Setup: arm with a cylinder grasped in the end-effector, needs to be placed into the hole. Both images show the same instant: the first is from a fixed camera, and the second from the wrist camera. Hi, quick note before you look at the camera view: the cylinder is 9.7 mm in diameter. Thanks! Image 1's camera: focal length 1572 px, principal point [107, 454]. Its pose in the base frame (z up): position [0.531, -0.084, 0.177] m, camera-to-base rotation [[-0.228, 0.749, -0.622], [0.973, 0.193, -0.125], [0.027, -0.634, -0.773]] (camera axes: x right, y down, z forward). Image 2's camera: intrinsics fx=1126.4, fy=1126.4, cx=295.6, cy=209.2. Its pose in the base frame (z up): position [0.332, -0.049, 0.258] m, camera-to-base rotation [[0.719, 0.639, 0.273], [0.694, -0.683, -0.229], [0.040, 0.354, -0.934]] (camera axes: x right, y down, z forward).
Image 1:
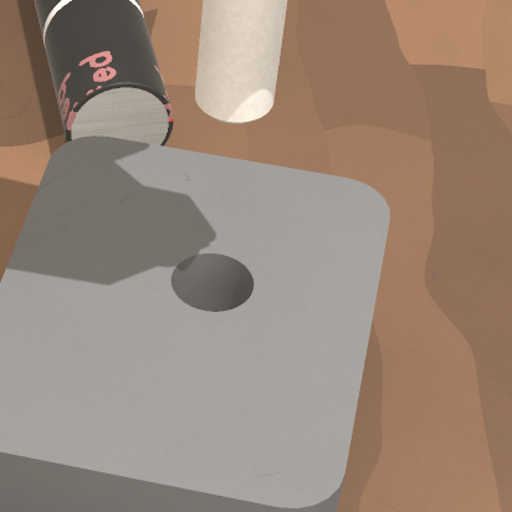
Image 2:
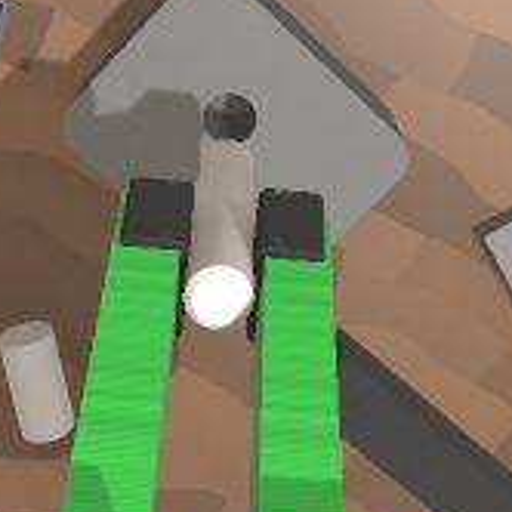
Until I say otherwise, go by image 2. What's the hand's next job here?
It's lined up and straight, so guide it straight in.
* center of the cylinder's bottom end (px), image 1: [233, 104]
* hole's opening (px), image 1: [212, 282]
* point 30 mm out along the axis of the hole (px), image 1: [231, 107]
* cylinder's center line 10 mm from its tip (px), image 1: [241, 36]
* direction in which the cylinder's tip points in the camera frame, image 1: [-0.03, 0.64, 0.77]
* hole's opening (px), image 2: [229, 119]
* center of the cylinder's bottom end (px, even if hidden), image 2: [227, 162]
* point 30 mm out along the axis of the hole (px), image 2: [227, 163]
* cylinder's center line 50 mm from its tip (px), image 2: [220, 268]
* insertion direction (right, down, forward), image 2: [-0.04, -0.35, 0.93]
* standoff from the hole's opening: 30.3 mm
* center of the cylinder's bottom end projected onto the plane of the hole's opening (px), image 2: [229, 117]
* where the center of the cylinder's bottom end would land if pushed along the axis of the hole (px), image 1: [214, 281]
